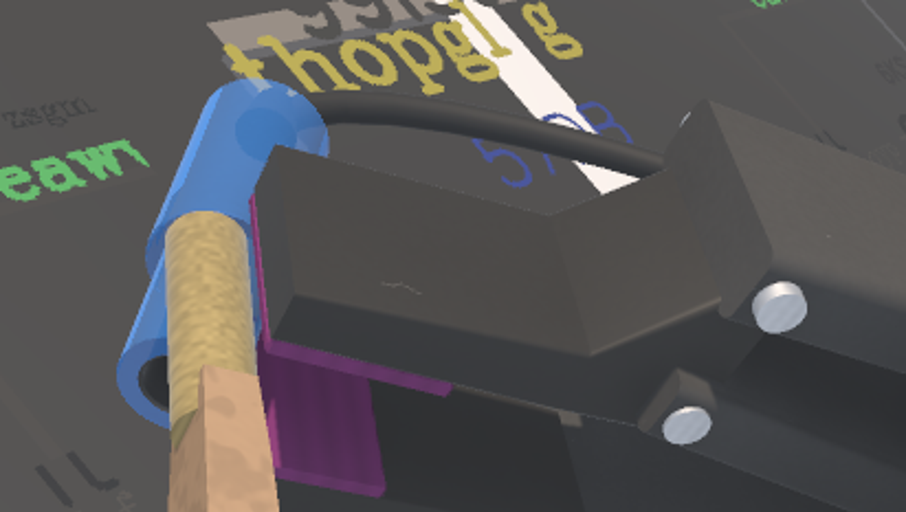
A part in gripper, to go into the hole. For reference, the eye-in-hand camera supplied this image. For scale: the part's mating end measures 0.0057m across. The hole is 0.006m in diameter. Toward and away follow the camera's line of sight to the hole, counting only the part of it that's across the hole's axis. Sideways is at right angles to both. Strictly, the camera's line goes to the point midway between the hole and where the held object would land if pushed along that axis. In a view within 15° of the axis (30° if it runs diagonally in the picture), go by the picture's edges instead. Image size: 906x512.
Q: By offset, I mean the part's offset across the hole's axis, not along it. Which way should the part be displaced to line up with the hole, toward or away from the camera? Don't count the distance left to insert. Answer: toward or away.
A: away

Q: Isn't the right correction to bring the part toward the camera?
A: No

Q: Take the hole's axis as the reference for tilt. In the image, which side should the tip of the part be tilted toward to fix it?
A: Right

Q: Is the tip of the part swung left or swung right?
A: It's swung left.

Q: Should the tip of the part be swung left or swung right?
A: It should be swung right.

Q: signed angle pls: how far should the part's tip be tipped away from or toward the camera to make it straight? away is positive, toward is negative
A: +3°

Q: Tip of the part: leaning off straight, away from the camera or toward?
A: Toward

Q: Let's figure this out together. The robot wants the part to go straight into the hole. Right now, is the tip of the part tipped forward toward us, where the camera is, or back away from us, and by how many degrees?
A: Forward toward us, 3 degrees.
